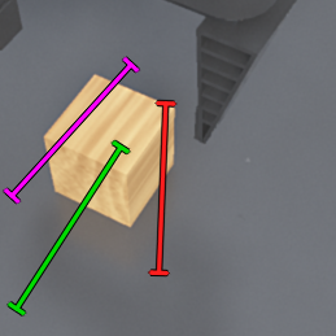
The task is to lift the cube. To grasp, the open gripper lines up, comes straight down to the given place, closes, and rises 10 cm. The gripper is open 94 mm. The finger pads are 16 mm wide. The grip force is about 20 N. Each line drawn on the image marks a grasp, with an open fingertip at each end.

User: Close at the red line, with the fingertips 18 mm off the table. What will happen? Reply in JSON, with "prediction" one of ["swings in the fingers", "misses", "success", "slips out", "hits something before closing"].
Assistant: {"prediction": "slips out"}
